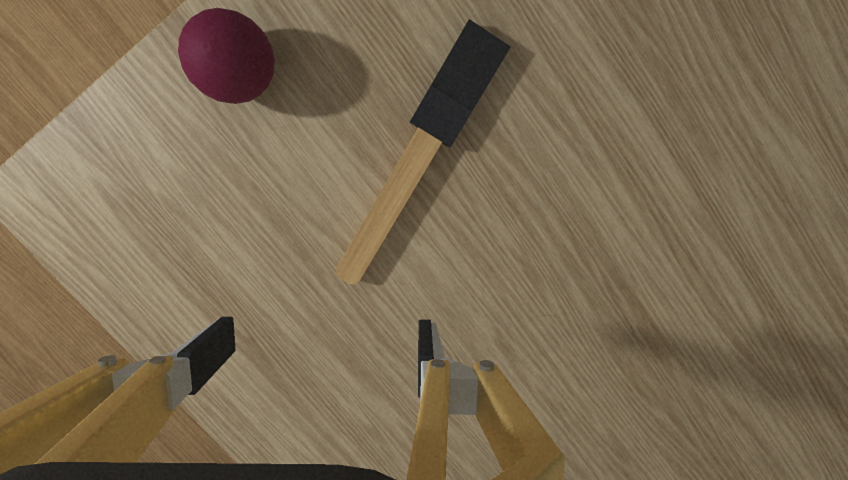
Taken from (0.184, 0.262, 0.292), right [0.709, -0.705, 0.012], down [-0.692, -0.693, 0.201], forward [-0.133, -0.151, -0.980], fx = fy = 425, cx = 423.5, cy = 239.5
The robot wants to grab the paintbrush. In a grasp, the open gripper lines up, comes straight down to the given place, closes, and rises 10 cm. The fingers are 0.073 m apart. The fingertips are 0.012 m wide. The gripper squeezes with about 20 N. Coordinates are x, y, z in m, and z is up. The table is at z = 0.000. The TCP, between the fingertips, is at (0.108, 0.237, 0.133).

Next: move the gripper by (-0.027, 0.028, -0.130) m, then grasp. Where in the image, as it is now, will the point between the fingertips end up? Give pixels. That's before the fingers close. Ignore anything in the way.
(310, 255)

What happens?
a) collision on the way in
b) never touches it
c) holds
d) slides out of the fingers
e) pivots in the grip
a
